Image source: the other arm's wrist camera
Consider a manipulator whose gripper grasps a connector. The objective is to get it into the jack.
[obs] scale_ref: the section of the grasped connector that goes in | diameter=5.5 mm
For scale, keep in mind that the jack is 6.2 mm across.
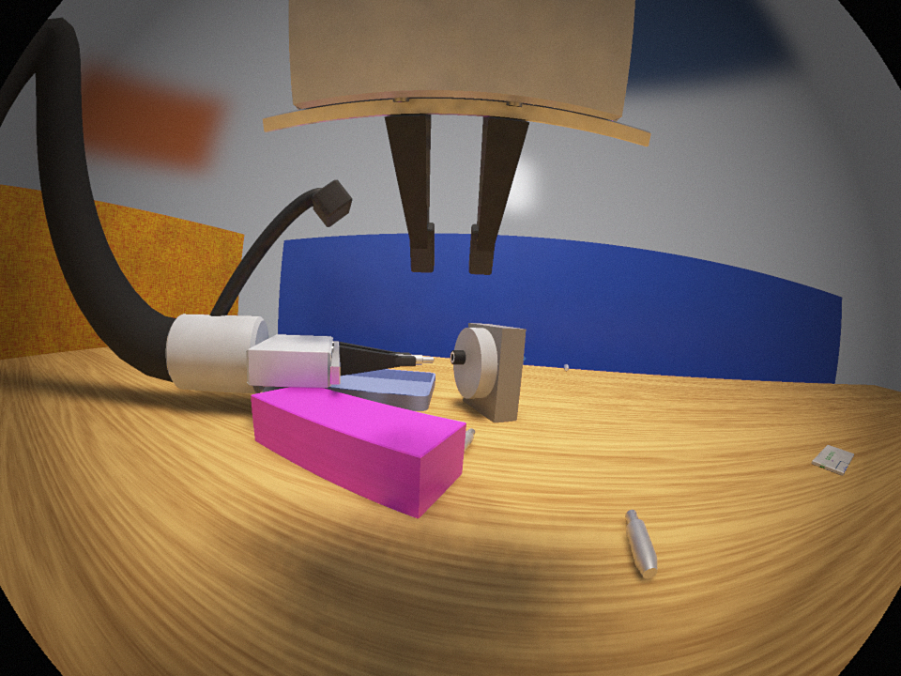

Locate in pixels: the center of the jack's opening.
(452, 357)
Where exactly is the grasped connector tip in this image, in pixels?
(433, 360)
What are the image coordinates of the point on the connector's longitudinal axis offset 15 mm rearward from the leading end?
(416, 359)
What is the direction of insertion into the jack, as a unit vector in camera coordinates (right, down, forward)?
[0.94, 0.03, 0.35]
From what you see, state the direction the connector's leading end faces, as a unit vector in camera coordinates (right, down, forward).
[0.92, 0.04, 0.38]
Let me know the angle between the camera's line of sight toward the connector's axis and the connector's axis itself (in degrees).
70°
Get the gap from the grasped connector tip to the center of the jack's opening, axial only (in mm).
15 mm
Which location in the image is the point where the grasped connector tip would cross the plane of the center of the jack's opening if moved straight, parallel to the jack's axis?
(450, 360)
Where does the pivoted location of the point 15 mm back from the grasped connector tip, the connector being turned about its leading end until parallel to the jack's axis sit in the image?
(416, 359)
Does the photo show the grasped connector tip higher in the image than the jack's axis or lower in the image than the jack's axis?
lower
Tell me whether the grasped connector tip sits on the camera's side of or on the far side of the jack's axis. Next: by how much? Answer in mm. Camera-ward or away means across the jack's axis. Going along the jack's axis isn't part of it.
Unclear from this view: probably between 2 mm to the camera's side and 9 mm to the far side. I'd look again from closer, or from another side.
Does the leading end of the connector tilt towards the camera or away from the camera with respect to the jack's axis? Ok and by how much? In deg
Unclear from this view: probably between 10° towards and 27° away. A closer look or another angle would help.
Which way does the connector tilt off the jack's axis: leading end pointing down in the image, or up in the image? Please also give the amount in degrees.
0°
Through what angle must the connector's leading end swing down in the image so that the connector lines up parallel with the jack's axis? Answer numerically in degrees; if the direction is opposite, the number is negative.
0
